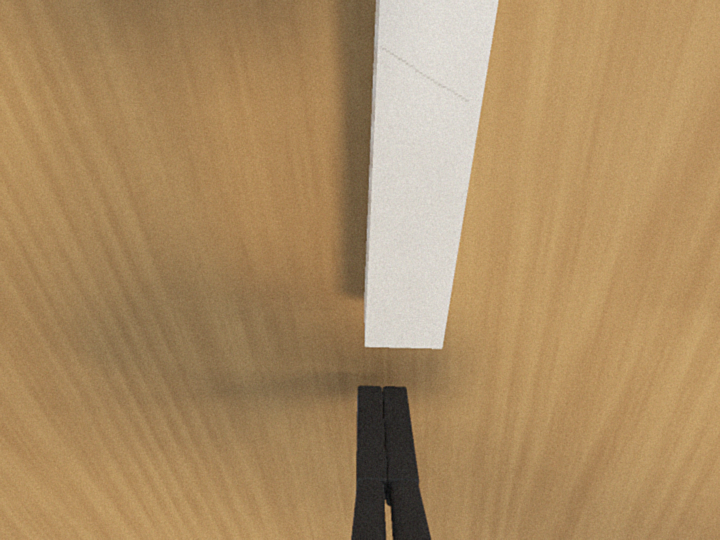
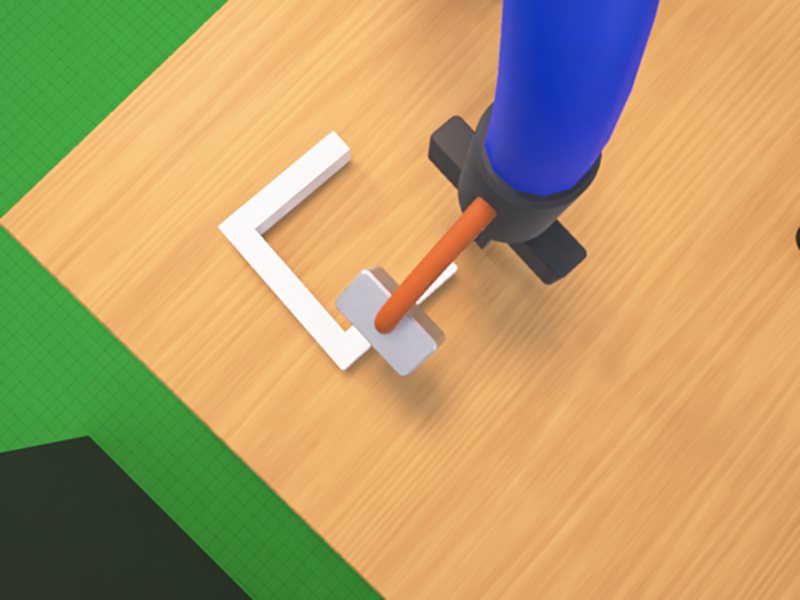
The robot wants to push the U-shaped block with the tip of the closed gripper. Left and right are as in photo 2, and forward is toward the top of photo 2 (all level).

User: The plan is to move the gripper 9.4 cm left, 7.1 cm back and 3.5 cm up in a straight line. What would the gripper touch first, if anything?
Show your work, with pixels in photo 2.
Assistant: Path of the gripper's tip: [480, 238] to [364, 320]
Height above the table: 0.7 cm to 4.3 cm
After 3.0 cm, a finger hits the U-shaped block at [448, 260].
Answer: The U-shaped block
